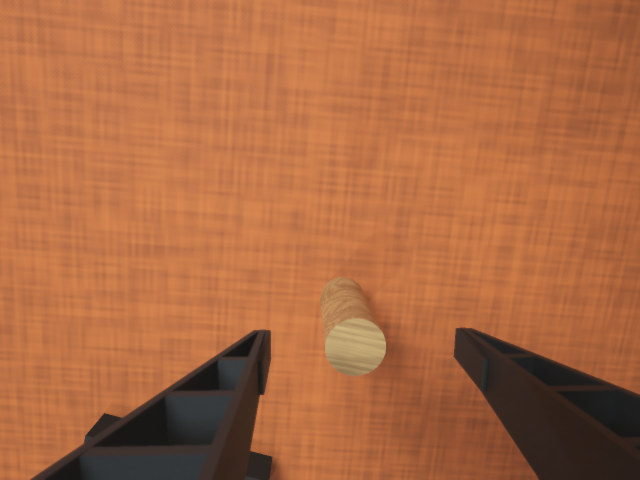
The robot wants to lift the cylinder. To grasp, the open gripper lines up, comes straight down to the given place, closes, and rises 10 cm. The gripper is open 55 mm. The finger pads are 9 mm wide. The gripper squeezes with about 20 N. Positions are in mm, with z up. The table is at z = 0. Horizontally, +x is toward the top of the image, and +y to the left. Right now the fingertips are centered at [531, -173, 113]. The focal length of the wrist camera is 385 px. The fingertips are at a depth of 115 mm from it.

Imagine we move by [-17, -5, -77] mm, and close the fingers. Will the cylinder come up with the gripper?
Yes.

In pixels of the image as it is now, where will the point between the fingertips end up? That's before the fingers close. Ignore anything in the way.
[350, 308]

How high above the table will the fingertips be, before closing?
35 mm

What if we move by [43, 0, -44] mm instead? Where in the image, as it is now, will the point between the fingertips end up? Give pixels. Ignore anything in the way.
[349, 190]
